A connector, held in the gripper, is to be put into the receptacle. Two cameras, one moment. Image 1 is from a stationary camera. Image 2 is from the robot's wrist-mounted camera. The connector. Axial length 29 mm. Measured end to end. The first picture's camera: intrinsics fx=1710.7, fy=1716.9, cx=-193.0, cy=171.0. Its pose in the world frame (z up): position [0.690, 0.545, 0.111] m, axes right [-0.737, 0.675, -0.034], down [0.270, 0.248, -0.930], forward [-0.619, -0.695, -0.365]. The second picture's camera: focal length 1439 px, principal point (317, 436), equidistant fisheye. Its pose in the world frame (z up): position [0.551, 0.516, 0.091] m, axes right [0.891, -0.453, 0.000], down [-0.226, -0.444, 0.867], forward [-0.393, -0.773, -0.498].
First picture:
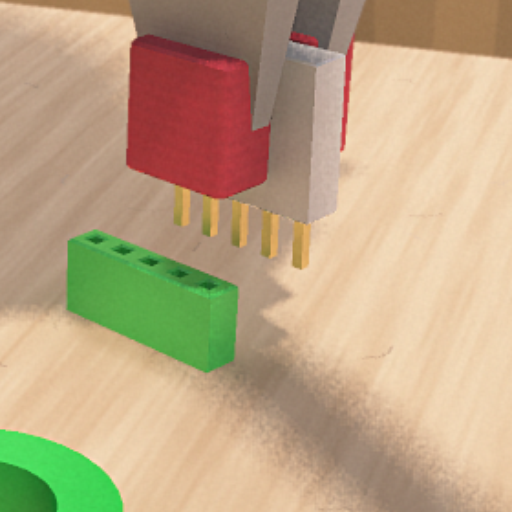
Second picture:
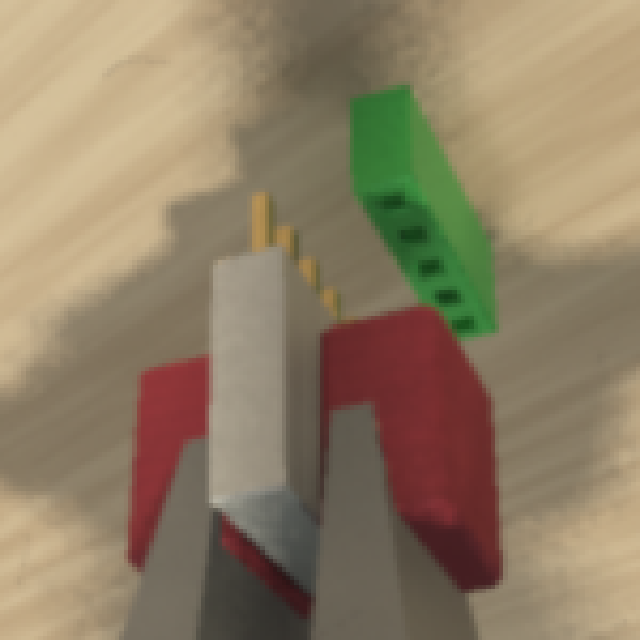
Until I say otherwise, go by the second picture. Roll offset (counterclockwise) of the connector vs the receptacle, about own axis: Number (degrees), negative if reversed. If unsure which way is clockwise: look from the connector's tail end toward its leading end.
0

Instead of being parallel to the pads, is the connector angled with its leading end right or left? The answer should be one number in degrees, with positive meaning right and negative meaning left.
-1

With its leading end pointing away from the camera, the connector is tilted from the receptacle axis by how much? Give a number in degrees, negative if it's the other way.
0

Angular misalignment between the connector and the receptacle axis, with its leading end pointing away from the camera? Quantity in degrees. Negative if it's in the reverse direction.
0

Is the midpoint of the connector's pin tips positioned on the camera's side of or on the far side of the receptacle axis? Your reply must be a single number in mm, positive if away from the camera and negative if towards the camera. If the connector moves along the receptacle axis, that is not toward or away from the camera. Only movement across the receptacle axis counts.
-4.4

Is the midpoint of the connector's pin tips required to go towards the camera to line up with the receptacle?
no

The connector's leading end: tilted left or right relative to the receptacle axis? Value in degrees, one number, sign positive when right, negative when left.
-1
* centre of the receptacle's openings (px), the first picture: (150, 260)
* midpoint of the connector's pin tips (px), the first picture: (238, 244)
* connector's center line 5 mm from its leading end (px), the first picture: (240, 210)
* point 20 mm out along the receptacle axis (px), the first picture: (156, 124)
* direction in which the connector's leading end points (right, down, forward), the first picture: [0.06, 0.93, 0.36]
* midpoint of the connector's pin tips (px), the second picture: (309, 263)
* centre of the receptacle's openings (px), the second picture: (430, 268)
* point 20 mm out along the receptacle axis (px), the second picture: (440, 456)
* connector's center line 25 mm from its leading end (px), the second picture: (315, 513)
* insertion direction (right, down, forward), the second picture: [0.00, -0.87, 0.50]
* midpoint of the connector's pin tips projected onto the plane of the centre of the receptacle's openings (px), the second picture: (309, 242)
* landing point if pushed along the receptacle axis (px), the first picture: (237, 260)
